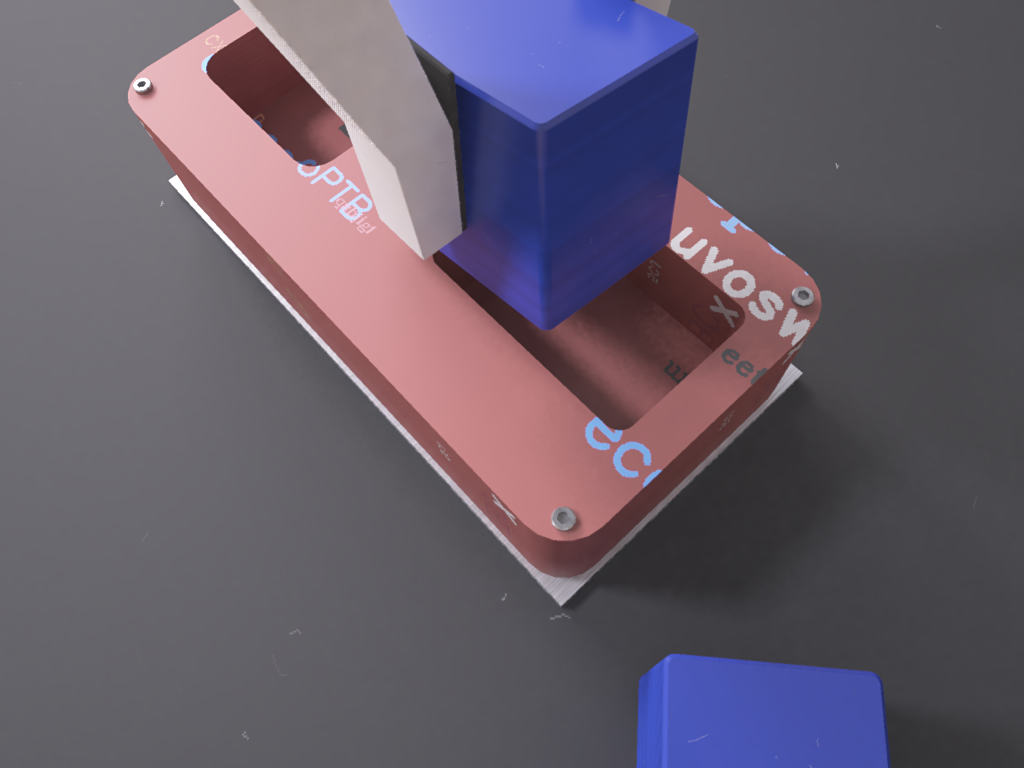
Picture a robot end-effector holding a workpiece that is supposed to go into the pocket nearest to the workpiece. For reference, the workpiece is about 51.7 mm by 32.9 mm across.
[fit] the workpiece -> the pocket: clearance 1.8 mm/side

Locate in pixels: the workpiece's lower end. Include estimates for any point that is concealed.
(516, 219)

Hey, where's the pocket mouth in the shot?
(584, 284)

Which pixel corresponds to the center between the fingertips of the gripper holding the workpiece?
(518, 156)

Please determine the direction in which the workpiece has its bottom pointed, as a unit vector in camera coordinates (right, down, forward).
[0.05, 0.60, 0.80]

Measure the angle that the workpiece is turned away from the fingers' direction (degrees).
11°

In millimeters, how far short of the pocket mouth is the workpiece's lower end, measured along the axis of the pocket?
8.1 mm

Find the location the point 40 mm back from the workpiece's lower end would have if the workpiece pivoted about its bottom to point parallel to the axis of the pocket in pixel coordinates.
(503, 56)

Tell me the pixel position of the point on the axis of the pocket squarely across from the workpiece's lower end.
(585, 261)

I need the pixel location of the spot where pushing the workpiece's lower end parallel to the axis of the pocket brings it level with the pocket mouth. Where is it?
(517, 243)

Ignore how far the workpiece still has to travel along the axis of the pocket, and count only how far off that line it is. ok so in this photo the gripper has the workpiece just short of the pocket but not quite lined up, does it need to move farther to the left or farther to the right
farther to the right

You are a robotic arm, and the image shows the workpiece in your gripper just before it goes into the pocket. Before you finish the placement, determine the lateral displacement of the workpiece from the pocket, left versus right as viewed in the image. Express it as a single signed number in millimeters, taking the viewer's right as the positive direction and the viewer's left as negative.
-13.3 mm

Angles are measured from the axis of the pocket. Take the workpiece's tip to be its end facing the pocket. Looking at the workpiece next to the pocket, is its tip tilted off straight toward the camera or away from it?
Its tip is tilted off toward the camera.

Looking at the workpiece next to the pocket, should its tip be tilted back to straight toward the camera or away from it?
Its tip should be tilted back away from the camera.

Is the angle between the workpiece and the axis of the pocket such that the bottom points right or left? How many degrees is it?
0°

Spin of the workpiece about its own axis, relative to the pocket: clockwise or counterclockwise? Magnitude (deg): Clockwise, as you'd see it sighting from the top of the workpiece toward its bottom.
0°

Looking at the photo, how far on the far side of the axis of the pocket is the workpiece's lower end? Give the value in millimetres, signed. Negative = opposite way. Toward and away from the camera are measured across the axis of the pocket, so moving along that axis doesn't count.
10.0
